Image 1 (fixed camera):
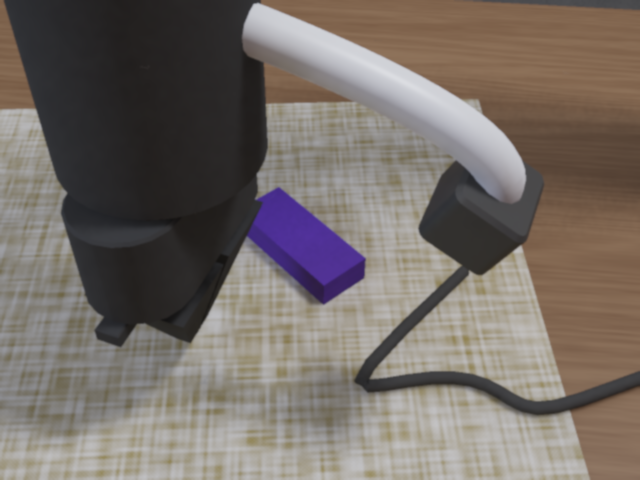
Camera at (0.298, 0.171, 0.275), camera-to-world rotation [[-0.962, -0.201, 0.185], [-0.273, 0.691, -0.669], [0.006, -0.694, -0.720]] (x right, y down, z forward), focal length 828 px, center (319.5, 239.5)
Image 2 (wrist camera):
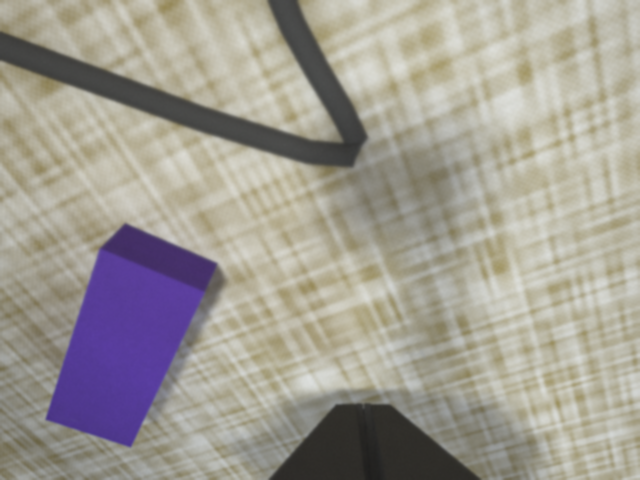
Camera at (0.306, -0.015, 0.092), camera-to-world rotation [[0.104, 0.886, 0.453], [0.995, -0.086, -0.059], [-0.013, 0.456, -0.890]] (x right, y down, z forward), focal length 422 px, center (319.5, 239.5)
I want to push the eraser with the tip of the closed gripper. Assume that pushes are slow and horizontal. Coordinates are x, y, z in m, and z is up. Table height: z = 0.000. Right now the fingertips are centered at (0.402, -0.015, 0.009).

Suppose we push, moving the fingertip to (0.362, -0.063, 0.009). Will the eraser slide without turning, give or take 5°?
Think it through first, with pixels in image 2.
The push goes from (362, 410) to (154, 304).
In image 2, it goes mostly left.
The center of mass is at (128, 344). Projected to the push's height, it's at (125, 349).
The push's line passes above the center of mass.
Pushing left, above the center of mass, turns it counterclockwise.
Answer: No.
